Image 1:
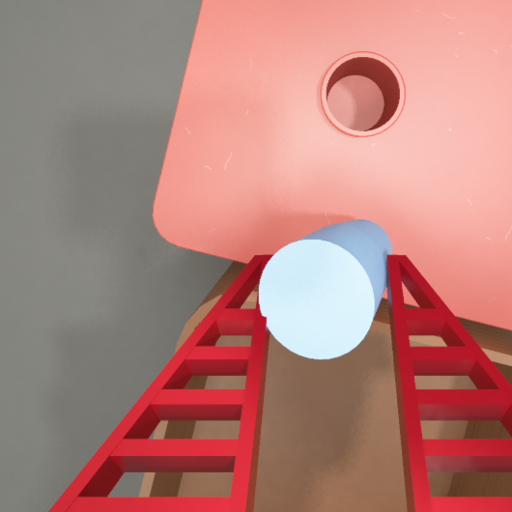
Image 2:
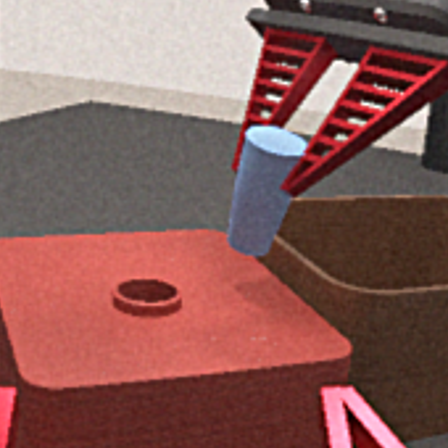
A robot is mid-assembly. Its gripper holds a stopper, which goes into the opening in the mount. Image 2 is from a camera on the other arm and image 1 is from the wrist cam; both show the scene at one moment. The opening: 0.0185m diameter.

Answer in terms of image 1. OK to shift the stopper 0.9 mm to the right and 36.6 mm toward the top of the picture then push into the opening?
Not yet. Tilt the stopper's top 15° to the right, pivoting on its lower end. Then make that move, and slide it straight in.
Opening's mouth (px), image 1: [363, 94]
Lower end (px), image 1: [361, 249]
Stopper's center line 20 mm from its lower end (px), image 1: [340, 271]
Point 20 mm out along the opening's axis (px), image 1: [369, 86]
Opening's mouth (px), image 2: [147, 290]
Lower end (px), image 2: [248, 243]
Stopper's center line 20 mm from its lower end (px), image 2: [263, 190]
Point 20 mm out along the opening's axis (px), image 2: [151, 227]
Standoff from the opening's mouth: 10.3 mm
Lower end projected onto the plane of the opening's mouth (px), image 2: [245, 273]
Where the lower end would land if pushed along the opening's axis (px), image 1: [358, 239]
